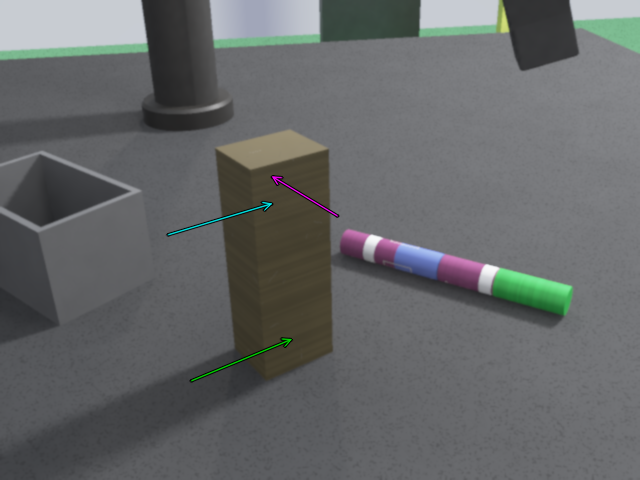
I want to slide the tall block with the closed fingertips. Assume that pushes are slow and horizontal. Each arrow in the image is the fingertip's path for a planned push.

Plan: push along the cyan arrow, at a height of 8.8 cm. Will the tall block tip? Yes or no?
Yes

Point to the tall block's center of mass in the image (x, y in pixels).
(278, 256)
